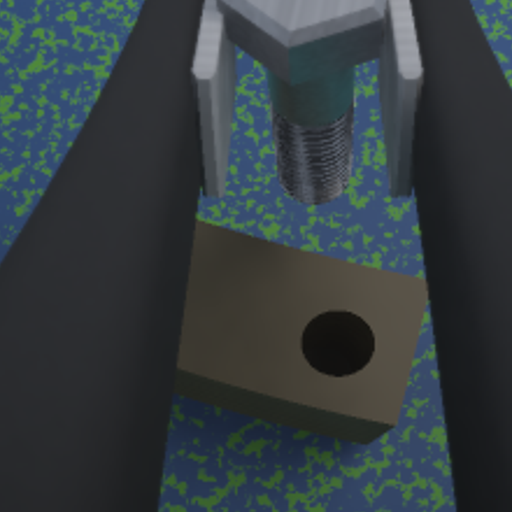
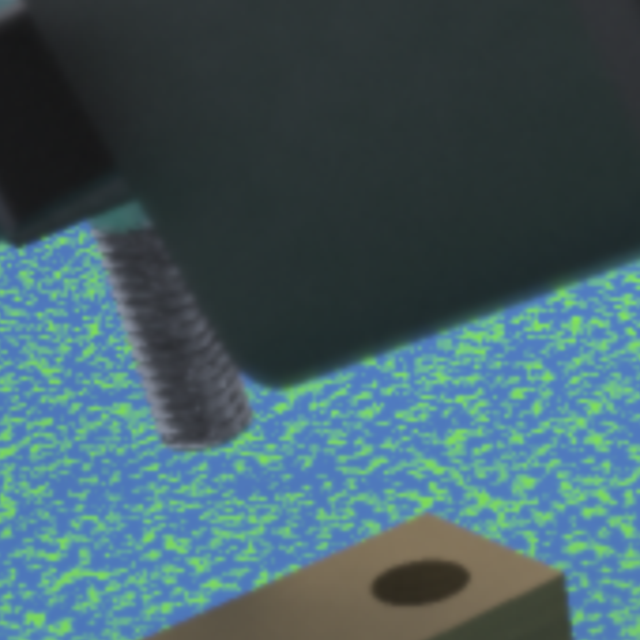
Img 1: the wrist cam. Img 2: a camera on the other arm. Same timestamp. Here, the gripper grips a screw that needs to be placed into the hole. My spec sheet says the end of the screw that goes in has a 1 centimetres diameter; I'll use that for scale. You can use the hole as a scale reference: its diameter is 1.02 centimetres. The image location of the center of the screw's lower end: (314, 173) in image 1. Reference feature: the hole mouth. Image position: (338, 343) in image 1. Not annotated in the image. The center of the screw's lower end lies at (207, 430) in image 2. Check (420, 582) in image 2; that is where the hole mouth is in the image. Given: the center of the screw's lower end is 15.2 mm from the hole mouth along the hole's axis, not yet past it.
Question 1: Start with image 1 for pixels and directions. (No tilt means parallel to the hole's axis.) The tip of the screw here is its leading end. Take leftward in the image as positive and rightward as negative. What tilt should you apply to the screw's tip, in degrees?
5.6°
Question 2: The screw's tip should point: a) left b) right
a
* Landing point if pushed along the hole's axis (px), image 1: (306, 210)
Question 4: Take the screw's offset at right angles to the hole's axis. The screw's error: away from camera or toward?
Away from the camera.
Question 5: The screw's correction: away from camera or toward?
Toward the camera.
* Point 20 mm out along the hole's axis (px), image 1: (354, 311)
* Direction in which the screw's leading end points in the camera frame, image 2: [0.15, 0.81, 0.56]
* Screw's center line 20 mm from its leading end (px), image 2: (149, 246)
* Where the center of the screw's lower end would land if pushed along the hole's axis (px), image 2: (236, 564)
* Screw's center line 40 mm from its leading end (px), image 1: (308, 11)
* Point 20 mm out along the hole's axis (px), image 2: (390, 400)
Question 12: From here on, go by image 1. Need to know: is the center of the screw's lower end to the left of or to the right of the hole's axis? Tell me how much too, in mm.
Left, 10.2 mm
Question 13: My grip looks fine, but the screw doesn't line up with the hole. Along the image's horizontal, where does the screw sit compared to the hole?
To the left of it.
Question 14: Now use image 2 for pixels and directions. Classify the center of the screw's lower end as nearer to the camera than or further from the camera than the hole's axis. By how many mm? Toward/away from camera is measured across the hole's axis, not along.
Further, 11.6 mm
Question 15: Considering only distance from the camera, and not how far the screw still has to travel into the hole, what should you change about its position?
Move it closer to the camera
